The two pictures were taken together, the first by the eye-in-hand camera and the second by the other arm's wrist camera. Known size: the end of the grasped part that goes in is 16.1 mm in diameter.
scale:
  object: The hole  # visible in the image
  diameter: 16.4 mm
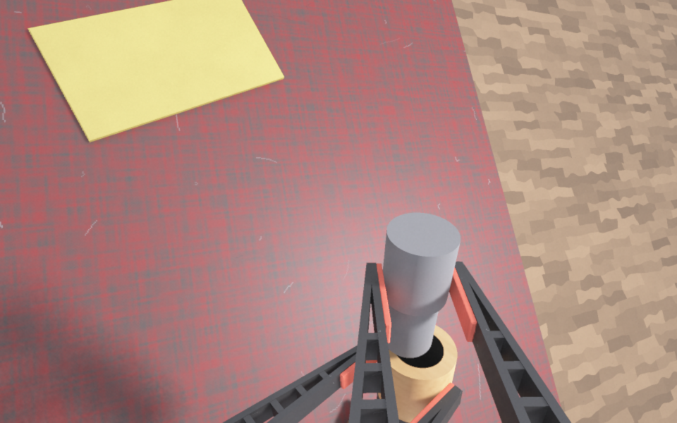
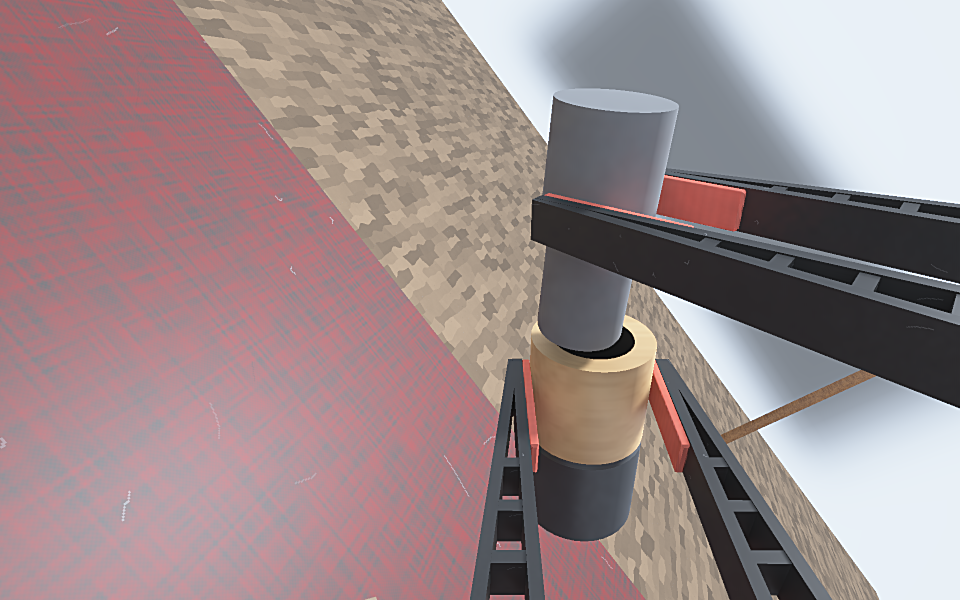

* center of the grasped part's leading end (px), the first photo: (406, 337)
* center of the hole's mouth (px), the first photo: (418, 347)
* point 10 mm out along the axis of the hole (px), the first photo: (421, 325)
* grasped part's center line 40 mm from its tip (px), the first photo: (421, 241)
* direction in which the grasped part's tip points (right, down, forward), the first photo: [-0.01, 0.83, 0.56]
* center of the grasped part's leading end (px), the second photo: (578, 328)
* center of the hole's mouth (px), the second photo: (593, 336)
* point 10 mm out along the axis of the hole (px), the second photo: (597, 292)
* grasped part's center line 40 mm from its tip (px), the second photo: (612, 117)
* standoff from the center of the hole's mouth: 3.2 mm
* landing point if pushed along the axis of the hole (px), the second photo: (577, 342)
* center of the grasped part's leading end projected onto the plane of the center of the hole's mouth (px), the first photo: (405, 344)

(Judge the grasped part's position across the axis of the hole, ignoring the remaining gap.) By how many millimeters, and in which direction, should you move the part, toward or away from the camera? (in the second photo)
3.0 mm away from the camera

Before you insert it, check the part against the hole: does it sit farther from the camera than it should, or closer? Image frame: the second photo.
Closer

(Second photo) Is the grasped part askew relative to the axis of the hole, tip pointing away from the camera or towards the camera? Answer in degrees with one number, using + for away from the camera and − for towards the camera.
1

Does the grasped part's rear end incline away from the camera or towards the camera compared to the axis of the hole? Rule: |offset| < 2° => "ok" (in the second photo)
ok

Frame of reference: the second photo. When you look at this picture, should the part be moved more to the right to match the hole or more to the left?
right

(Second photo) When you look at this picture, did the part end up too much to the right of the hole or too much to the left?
left

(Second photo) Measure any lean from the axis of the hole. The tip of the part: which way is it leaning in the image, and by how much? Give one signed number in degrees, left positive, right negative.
3°

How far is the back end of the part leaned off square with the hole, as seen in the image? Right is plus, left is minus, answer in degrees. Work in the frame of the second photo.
3°
